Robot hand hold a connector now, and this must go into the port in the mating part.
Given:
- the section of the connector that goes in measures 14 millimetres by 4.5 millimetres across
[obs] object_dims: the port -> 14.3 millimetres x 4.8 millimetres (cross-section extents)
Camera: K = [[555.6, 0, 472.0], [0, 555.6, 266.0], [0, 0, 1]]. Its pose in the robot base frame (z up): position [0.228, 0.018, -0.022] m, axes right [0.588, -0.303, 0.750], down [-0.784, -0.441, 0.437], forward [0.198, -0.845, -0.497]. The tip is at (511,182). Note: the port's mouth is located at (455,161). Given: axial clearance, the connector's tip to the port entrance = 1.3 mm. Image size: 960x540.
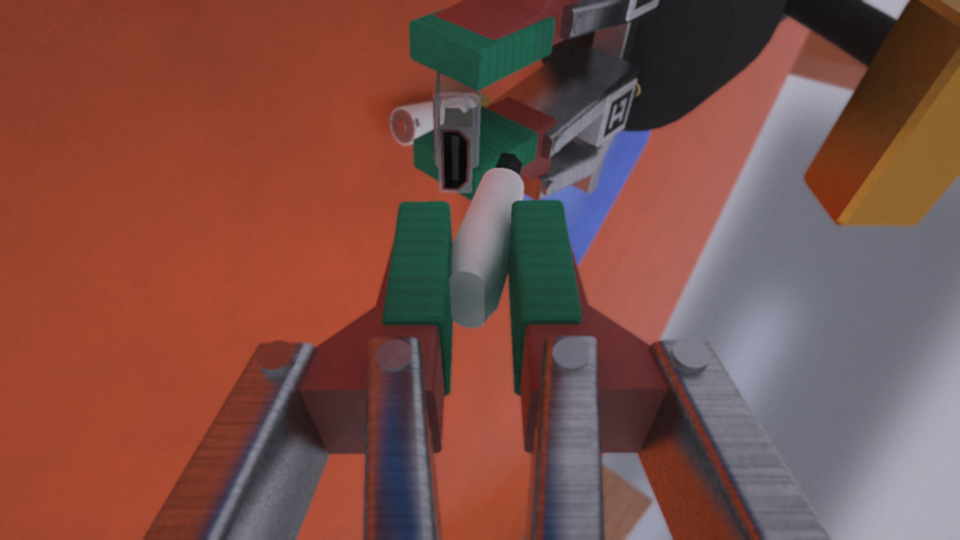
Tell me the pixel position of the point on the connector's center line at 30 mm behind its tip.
(477,273)
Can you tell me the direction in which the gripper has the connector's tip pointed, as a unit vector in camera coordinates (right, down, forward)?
[0.25, -0.64, 0.73]
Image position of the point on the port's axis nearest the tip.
(455,165)
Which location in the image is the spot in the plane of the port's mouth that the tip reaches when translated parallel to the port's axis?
(510,178)
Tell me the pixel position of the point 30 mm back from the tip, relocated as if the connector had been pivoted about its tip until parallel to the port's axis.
(517,288)
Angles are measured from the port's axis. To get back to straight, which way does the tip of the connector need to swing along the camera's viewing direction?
Toward the camera
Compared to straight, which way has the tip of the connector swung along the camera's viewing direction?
Away from the camera
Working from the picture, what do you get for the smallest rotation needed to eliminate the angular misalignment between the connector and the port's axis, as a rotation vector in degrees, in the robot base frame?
[9, 11, 5]
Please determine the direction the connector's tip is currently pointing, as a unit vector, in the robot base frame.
[0.79, -0.41, -0.46]
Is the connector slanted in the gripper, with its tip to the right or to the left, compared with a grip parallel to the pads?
right
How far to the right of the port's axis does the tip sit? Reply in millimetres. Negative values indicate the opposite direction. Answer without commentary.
+11.8
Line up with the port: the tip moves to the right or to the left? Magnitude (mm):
left, 11.8 mm
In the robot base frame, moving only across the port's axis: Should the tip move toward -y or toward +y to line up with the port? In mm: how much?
+y, 7.6 mm
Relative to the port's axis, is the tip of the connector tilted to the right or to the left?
right
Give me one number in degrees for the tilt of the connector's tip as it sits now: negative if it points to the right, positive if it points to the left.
-14°
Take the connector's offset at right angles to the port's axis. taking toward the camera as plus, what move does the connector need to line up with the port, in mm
+4.7 mm
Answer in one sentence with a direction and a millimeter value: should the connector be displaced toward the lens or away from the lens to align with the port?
It should be displaced 4.7 mm toward the lens.
